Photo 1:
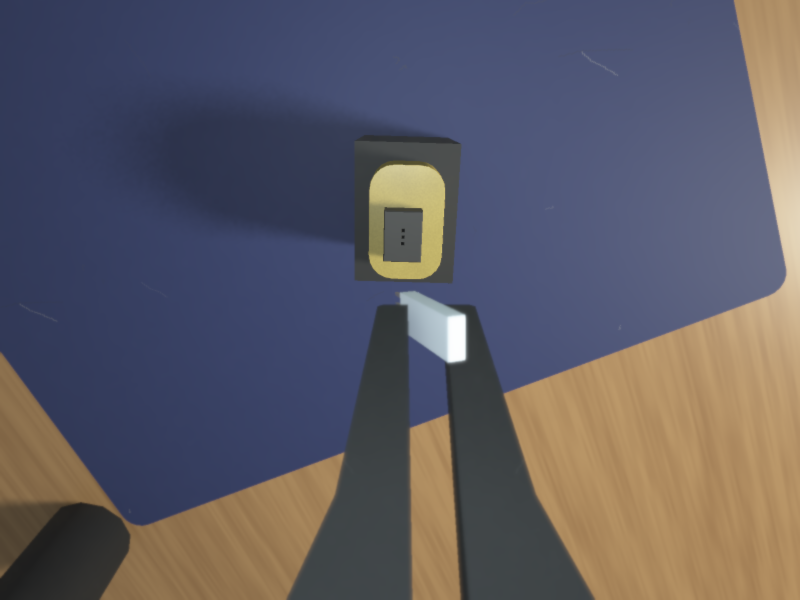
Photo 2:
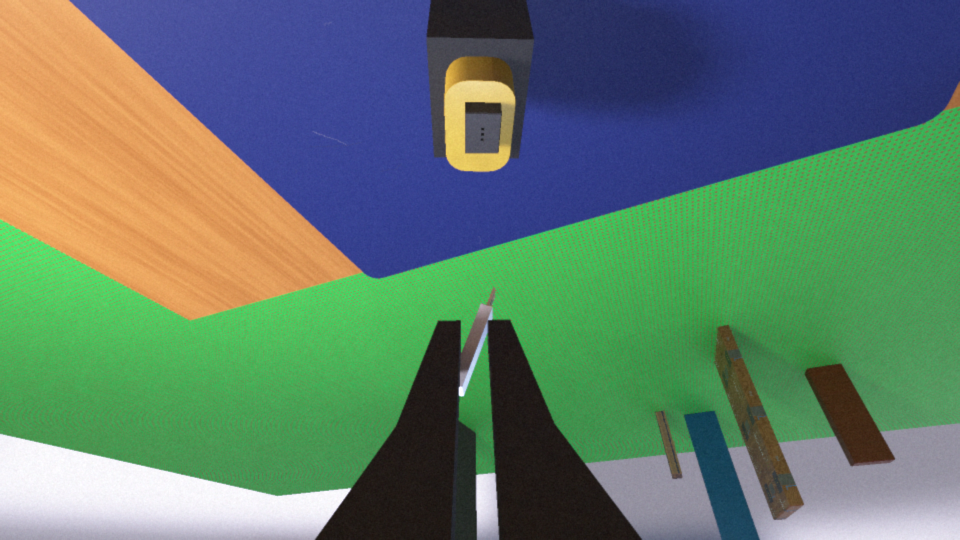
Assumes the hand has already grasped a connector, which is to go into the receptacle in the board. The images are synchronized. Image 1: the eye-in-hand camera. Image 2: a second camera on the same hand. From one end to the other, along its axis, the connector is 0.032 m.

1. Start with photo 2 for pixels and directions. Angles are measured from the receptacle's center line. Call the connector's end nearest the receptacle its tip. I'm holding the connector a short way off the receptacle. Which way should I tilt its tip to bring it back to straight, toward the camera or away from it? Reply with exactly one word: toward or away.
away
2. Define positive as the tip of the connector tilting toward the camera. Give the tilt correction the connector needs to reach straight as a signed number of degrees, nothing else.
-6
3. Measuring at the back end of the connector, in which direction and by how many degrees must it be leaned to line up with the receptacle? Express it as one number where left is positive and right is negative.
-21°
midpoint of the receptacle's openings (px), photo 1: (402, 237)
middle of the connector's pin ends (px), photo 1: (396, 304)
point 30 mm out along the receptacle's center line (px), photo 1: (403, 257)
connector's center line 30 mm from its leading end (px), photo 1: (453, 336)
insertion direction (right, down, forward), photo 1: [0.00, -0.33, 0.94]
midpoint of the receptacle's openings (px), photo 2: (482, 134)
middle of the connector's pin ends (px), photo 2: (494, 291)
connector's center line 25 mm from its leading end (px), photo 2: (465, 367)
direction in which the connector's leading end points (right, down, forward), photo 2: [0.34, -0.81, 0.47]
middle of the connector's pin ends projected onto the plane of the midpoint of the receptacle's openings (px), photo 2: (486, 136)
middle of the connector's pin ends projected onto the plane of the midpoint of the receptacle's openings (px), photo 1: (398, 234)
